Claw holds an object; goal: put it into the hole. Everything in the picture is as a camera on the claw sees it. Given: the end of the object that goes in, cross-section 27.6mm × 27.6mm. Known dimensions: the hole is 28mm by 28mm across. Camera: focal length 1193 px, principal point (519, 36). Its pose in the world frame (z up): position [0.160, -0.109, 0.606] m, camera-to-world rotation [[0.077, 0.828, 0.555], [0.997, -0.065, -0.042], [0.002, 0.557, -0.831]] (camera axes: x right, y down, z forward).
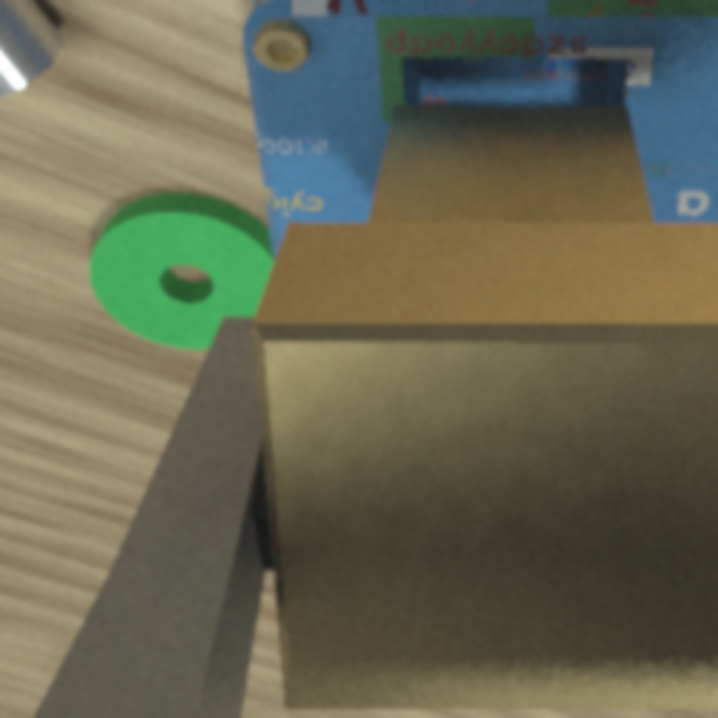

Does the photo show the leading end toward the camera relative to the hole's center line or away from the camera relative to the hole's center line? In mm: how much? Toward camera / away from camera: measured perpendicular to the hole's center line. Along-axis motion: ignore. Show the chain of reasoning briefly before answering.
Leading end at (510, 205), hole at (514, 146)
Gap along the axis ≈ 10.2 mm
Pushed straight in, it lands at (511, 152)
Its miss has a component of 6.1 px away from the camera
Scale that way ≈ 5.99 px/mm
Offset = 6.1 / 5.99 = 1.0 mm
=> Away, 1.0 mm

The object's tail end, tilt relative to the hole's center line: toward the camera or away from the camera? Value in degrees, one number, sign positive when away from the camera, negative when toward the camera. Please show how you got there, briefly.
If it were straight, the object would be seen about 42° from end-on
It's seen about 28° from end-on
Its tail end leans 42 - 28 = 14° toward the camera, so its leading end points away from the camera
=> -14

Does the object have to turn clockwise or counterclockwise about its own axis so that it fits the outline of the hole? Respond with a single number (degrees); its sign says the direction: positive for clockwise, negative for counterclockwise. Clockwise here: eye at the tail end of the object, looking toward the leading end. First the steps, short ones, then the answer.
Across its leading end, its midline runs from (408, 204) to (613, 205)
Matched to the hole, that would run from (408, 204) to (613, 205)
So it's rolled about 0°
=> 0

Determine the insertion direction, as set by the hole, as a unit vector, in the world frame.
[0.00, 0.00, -1.00]

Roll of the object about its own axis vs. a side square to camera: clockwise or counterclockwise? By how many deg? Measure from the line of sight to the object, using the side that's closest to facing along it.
0°

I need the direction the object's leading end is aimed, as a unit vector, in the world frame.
[0.23, -0.02, -0.97]

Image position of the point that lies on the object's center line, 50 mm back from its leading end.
(510, 491)

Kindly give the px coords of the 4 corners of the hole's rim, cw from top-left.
(401, 56), (628, 58), (616, 226), (411, 225)

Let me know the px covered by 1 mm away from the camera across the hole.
6.0

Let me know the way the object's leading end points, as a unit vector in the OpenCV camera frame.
[-0.01, -0.35, 0.94]

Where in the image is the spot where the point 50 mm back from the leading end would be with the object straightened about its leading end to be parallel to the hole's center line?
(508, 587)

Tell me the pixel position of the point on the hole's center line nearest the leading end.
(514, 198)
